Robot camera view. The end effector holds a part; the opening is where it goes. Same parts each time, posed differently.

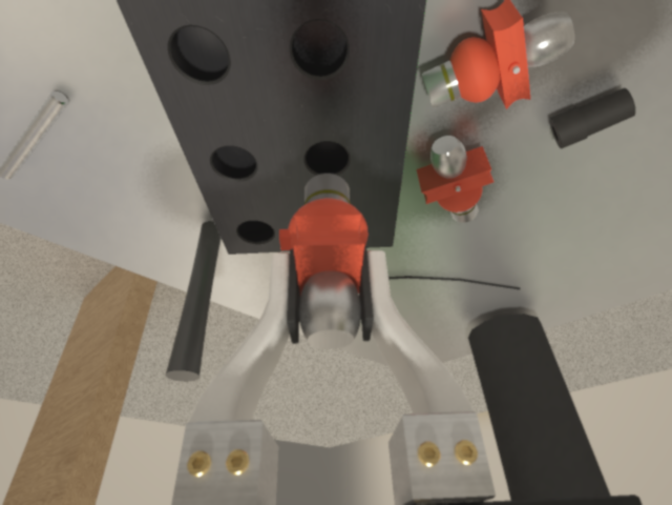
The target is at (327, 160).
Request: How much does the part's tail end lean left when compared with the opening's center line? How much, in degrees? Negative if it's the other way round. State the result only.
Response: 0

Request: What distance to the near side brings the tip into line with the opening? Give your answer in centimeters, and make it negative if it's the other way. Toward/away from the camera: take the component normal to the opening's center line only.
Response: -1.07

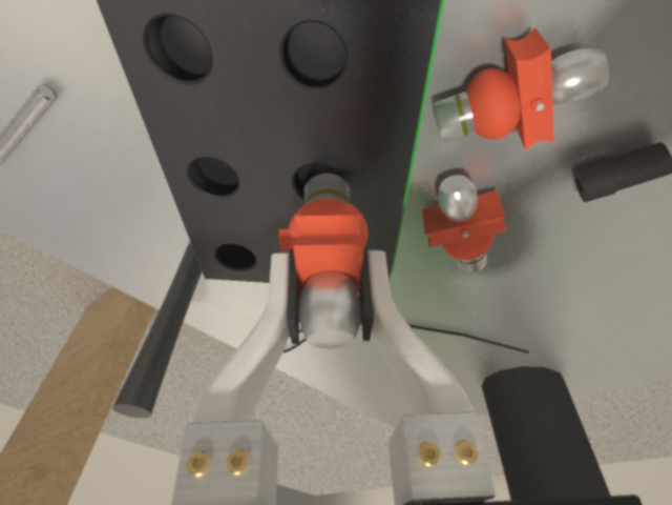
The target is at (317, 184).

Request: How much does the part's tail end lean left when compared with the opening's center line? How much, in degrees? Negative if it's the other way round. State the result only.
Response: -7

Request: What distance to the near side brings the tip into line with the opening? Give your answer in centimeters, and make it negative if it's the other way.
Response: -0.30

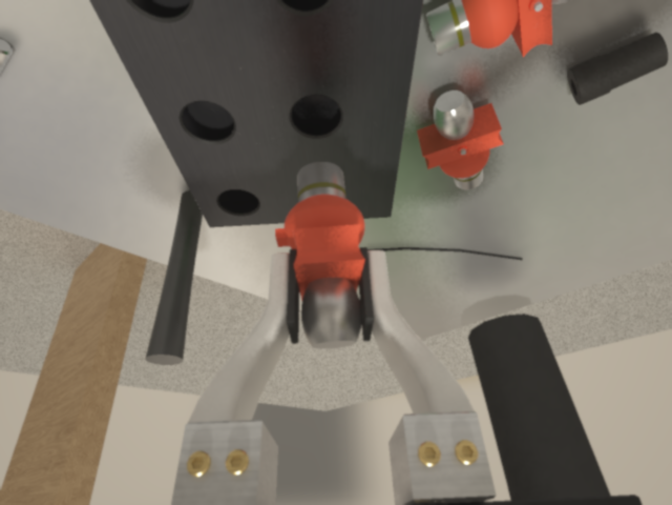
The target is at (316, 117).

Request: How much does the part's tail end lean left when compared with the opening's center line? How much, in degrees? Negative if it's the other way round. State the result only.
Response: -2

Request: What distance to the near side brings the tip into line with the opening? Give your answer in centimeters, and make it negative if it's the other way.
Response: 0.52

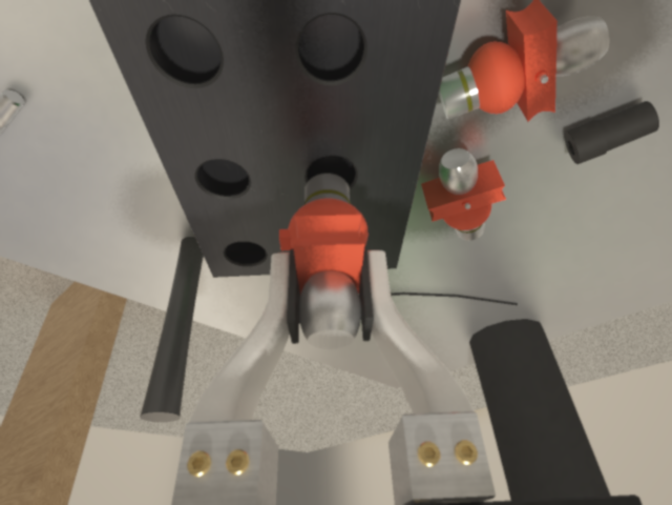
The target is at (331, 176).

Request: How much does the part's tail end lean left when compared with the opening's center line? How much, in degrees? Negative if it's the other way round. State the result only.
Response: 2

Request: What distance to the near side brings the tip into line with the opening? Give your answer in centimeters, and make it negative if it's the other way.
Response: 0.05

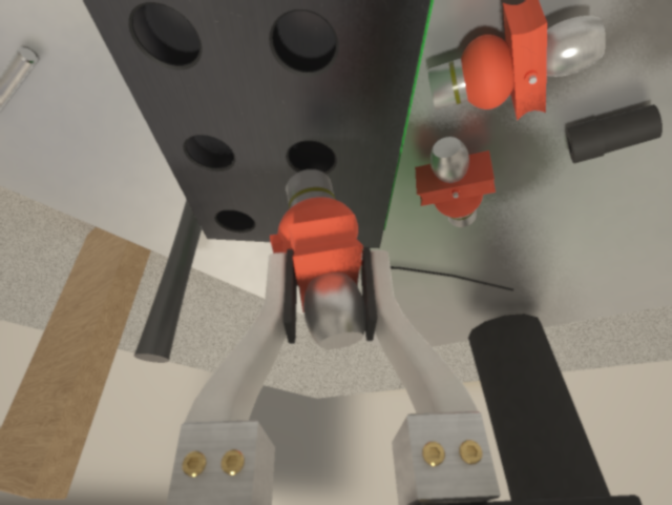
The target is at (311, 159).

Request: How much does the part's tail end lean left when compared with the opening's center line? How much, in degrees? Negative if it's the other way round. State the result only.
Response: -14

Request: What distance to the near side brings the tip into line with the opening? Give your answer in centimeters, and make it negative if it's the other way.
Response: -0.50

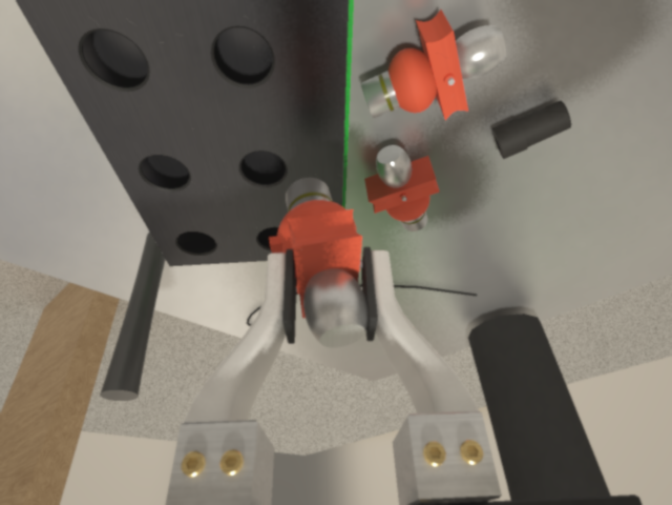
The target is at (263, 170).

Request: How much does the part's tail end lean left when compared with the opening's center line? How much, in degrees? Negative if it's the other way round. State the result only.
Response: -8

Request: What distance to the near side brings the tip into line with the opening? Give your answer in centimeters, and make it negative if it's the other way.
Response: -1.05

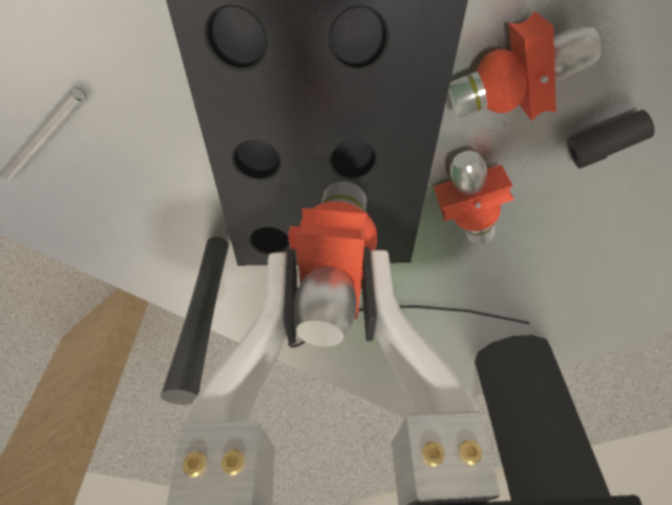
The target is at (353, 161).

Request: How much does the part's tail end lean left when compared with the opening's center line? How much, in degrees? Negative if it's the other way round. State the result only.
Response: 9

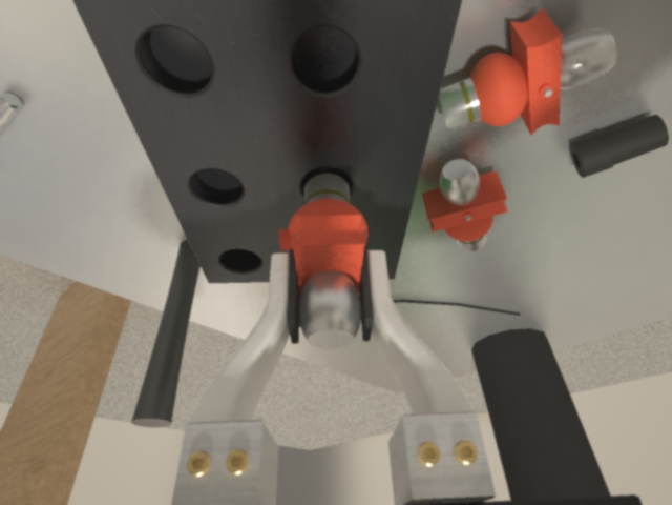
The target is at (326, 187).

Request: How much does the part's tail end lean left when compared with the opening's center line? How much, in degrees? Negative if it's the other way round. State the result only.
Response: 0

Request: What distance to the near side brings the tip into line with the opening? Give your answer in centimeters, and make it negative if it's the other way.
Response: 0.00
